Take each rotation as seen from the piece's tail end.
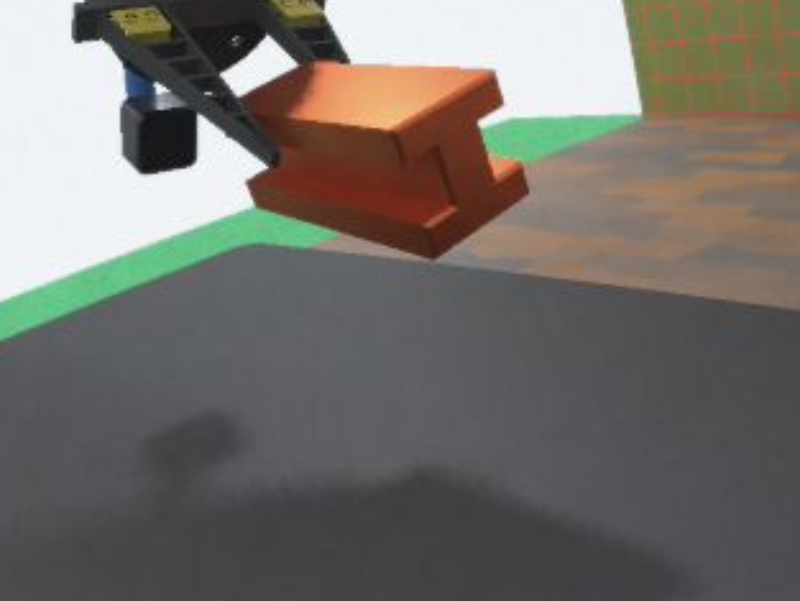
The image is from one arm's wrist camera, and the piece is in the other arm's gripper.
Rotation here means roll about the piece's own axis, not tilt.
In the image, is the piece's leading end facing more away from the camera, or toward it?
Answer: Toward
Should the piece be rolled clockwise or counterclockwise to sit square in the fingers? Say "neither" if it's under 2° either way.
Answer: Counterclockwise
